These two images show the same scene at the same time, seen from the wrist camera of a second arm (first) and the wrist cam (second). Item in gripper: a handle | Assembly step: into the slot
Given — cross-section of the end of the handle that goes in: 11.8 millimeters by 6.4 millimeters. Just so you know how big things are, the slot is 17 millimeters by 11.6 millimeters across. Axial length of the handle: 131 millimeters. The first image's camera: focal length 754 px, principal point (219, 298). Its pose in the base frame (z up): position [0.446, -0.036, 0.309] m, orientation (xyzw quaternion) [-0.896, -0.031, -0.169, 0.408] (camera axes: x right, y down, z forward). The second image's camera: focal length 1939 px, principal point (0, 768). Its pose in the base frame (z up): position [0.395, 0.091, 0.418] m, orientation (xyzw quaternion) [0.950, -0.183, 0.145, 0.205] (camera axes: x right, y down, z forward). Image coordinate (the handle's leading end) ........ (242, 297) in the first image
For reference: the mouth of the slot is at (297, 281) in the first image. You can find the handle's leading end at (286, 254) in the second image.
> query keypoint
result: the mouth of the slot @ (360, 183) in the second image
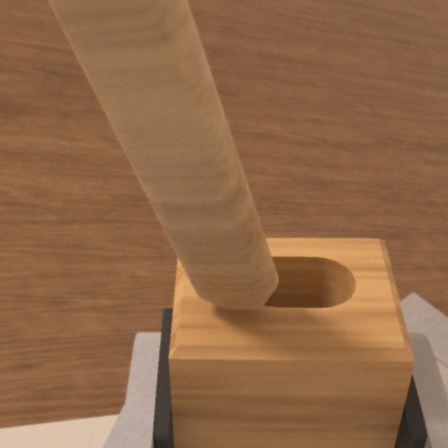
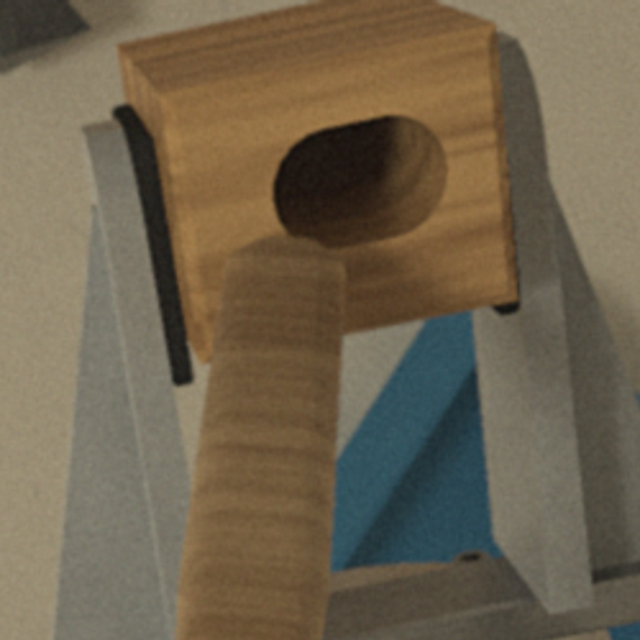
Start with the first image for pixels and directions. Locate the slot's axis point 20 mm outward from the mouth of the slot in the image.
(307, 160)
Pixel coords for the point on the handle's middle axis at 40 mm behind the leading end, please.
(149, 75)
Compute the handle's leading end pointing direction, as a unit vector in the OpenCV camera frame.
[0.25, 0.53, 0.81]
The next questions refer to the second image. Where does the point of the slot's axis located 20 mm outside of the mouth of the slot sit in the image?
(406, 222)
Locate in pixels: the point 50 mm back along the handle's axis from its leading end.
(254, 570)
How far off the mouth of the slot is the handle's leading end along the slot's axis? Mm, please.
1.1 mm
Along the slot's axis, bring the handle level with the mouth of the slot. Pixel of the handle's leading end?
(284, 252)
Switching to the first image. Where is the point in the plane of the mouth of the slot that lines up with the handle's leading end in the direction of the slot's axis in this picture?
(242, 303)
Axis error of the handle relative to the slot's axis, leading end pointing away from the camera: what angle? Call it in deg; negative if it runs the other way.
17
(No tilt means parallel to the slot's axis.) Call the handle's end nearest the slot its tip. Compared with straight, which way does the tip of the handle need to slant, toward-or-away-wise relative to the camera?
Toward the camera
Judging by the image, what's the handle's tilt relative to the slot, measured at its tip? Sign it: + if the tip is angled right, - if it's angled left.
13°
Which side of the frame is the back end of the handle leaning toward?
Left
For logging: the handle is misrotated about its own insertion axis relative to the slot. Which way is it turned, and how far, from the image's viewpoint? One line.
clockwise 12 degrees
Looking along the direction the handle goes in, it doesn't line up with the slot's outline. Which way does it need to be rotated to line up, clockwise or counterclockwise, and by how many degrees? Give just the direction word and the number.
counterclockwise 12
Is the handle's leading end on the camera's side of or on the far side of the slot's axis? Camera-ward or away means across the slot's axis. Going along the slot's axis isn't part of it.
camera's side
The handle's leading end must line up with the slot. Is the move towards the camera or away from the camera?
away
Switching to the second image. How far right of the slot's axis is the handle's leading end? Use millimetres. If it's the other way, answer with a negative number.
-6.9
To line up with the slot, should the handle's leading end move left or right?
right
